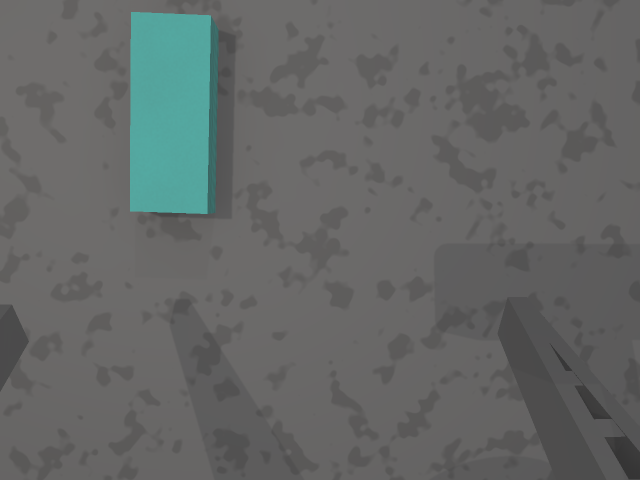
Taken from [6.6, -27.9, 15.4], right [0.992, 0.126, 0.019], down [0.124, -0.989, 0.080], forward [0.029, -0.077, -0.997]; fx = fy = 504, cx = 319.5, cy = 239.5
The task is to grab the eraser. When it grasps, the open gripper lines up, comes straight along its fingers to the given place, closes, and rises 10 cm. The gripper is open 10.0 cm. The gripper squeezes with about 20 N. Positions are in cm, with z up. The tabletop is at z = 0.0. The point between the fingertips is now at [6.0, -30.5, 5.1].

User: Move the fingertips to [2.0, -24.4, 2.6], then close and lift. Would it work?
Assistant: No.

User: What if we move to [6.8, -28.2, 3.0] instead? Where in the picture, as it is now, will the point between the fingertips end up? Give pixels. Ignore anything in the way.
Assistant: [314, 210]

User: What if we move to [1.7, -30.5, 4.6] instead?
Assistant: [69, 290]
